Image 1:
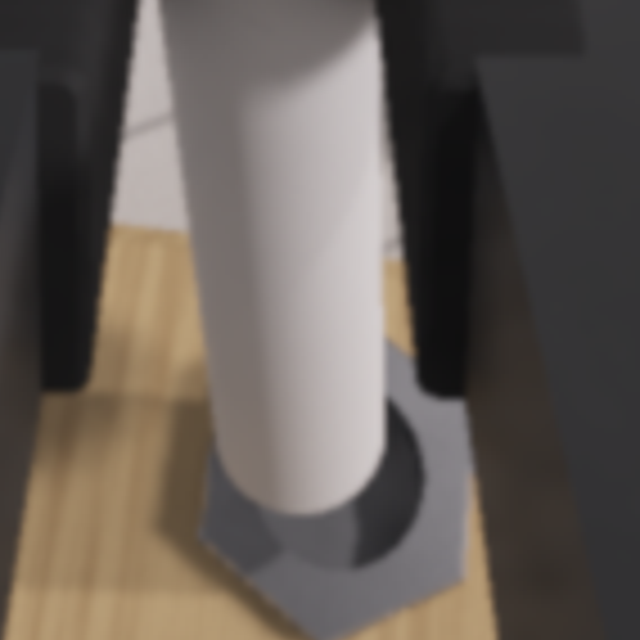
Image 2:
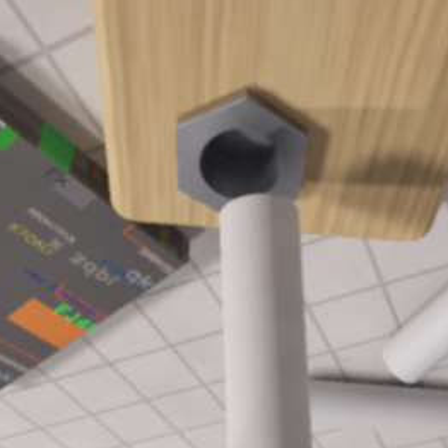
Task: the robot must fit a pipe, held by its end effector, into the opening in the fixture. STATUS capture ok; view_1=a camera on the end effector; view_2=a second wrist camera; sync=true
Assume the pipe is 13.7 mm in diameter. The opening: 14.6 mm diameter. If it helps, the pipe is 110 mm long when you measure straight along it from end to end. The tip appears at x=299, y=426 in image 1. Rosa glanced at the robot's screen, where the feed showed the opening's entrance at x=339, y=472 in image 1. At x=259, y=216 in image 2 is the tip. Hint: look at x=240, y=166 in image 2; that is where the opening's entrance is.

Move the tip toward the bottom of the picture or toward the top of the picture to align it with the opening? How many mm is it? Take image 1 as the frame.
2.5 mm down

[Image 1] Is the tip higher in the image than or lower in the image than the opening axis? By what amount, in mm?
2.5 mm higher

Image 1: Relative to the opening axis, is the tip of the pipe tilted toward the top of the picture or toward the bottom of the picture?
down

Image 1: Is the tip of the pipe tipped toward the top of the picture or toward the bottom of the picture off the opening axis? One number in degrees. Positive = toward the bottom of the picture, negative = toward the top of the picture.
19

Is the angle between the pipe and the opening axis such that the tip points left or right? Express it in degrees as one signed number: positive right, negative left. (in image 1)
1

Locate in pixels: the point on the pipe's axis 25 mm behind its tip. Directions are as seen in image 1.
x=287, y=262

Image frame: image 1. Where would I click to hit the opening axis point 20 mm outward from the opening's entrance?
x=341, y=446

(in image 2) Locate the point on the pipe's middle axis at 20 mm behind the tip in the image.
x=264, y=326

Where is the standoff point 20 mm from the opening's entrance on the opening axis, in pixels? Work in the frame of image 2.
x=239, y=248

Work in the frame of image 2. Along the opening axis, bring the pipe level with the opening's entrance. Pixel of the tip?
x=259, y=177

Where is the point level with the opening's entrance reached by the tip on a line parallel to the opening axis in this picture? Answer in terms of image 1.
x=300, y=439
